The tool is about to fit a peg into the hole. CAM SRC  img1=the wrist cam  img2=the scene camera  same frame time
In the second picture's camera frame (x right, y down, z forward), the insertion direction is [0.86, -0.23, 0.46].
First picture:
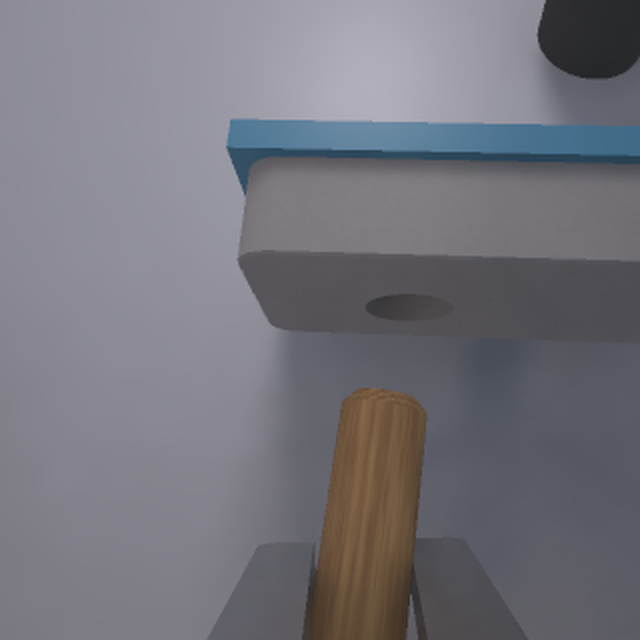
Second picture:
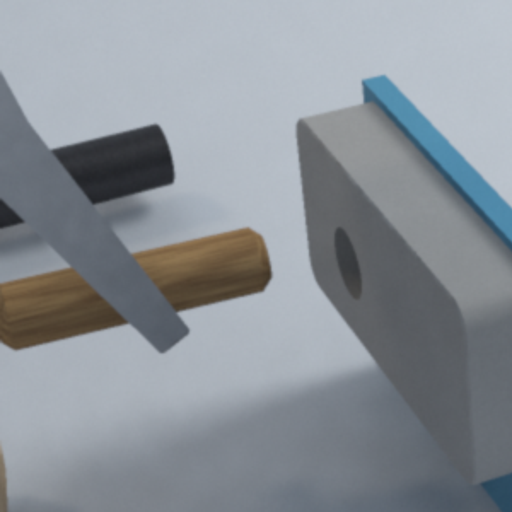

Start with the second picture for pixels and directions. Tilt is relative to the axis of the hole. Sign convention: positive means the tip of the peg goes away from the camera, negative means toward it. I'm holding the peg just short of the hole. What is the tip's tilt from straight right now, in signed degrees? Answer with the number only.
-6.1
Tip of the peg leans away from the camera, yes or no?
No
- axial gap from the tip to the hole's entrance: 12 mm
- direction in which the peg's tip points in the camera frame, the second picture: [0.91, -0.21, 0.36]
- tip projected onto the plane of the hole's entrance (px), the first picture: (387, 300)
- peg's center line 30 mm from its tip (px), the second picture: (73, 301)
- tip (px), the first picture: (385, 394)
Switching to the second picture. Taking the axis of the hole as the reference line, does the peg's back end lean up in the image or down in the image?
up
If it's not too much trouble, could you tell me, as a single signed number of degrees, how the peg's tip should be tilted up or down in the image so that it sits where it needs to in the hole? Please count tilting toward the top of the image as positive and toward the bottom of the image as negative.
+1.8°
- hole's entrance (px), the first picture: (408, 308)
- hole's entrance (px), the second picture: (348, 263)
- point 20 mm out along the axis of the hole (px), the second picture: (227, 296)
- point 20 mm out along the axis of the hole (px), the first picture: (409, 463)
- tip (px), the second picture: (266, 257)
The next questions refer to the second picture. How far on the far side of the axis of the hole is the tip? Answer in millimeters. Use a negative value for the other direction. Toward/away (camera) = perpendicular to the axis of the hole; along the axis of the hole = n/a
+1
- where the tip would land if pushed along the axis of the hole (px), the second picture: (339, 237)
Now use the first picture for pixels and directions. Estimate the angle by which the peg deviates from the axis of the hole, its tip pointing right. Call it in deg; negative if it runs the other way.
+6.2
